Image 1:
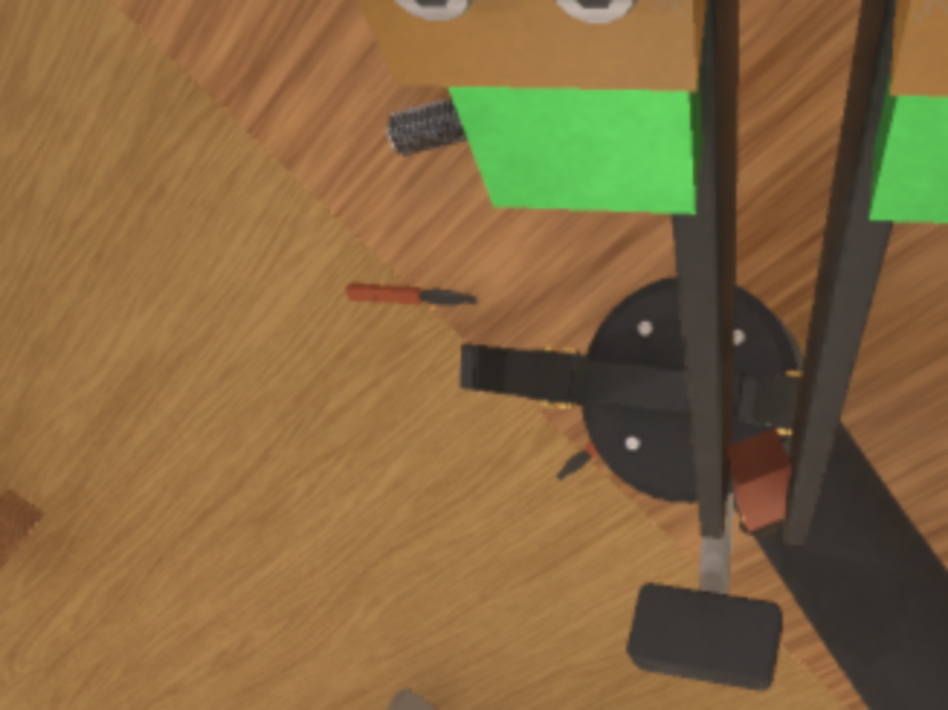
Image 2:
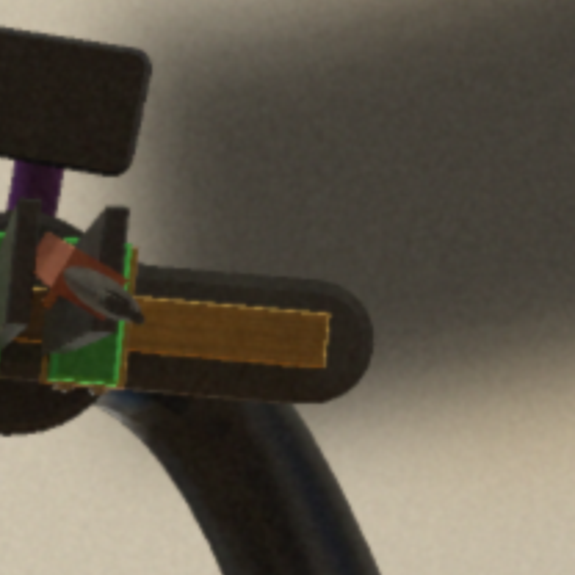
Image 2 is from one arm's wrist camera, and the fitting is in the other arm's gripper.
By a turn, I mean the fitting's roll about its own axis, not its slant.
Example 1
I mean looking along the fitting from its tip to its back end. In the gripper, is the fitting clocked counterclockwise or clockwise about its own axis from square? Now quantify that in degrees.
26 deg clockwise
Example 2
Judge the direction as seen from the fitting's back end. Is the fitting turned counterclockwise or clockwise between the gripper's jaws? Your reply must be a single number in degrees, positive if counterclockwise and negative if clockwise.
26
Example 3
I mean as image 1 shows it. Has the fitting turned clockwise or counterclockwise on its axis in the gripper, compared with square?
counterclockwise
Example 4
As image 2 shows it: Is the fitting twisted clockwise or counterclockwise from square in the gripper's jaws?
clockwise
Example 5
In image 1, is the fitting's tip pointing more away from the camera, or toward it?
away
